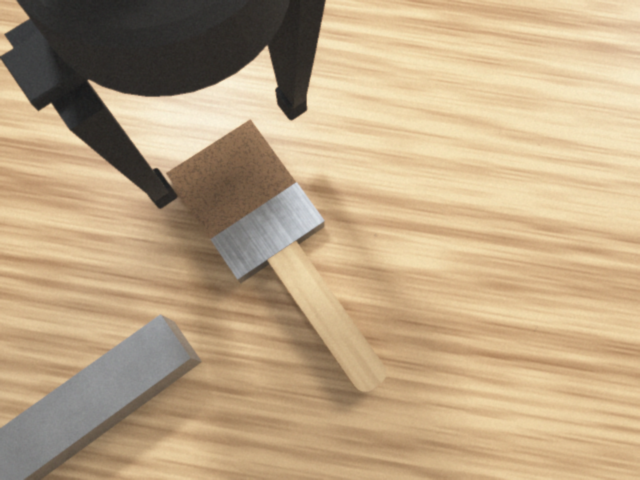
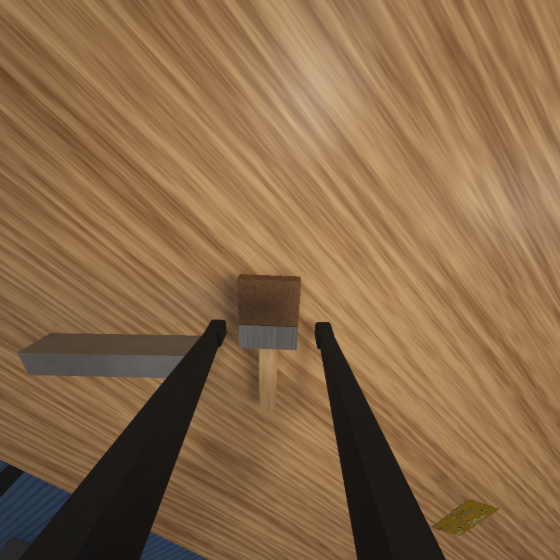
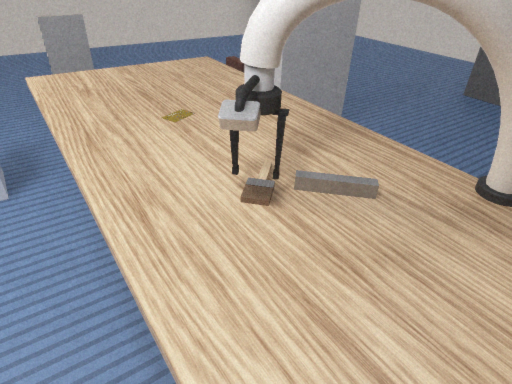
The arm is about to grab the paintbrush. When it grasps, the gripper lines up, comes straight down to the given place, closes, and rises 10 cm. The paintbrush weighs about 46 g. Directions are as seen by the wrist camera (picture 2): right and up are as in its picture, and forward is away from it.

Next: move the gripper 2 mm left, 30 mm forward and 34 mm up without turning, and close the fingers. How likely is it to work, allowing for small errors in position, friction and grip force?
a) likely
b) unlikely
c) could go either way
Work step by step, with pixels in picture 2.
Open fingertips: (231, 280) and (306, 281)
Their height above the table: 8 mm
Way in: clear.
The fingers overlap it by 4 mm from their tips.
Width at the pads: 54 mm
Once gripped, the pads press on it head-on.
Weight: about 46 g
Center of mass: (268, 337), 60 mm horizontally from the middle of where it's gripped
The pads can hold that.
Answer: a
